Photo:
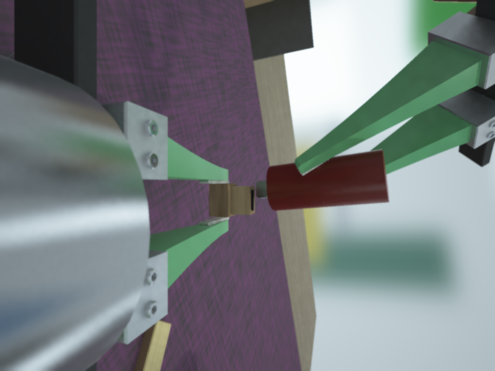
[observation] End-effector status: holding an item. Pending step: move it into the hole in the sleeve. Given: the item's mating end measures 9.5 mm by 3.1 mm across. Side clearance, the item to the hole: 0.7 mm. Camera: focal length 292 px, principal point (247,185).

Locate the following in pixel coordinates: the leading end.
(256,190)
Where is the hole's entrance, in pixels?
(252,200)
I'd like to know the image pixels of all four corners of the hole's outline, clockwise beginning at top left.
(251,190), (253,190), (253,209), (251,210)
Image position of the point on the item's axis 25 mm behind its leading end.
(299,185)
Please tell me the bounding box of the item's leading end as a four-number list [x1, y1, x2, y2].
[255, 183, 258, 197]
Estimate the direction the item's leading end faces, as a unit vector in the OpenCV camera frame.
[-0.88, 0.11, 0.46]
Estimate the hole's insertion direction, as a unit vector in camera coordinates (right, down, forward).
[-0.94, 0.00, 0.33]
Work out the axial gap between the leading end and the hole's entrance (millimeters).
0.7 mm
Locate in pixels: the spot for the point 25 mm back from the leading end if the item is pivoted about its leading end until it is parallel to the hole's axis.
(301,190)
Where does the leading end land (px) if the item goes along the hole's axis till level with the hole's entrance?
(255,190)
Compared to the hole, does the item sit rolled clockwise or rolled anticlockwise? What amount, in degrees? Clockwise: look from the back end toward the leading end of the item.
Can't tell exactly from this view: probably between 35 degrees clockwise and 7 degrees clockwise. I'd look again from closer, or from another side.
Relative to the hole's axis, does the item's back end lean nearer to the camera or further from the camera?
Nearer
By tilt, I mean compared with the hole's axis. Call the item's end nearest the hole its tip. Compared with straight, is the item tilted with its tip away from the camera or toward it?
It's tilted with its tip away from the camera.
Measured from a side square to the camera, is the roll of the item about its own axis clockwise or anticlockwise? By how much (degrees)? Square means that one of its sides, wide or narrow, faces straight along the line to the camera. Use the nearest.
Hard to tell from this view: probably between 18 degrees clockwise and 10 degrees anticlockwise. A closer look or another angle would help.
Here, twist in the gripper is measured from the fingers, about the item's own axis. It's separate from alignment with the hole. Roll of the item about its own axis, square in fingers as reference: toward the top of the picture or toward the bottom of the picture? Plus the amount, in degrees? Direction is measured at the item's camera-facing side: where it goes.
Can't tell exactly from this view: probably between 20 degrees down and 48 degrees down. A closer look or another angle would help.
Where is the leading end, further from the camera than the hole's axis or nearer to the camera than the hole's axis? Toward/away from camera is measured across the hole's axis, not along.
Further
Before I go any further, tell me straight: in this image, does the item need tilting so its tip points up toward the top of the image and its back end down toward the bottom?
Yes
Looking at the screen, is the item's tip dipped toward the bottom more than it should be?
Yes
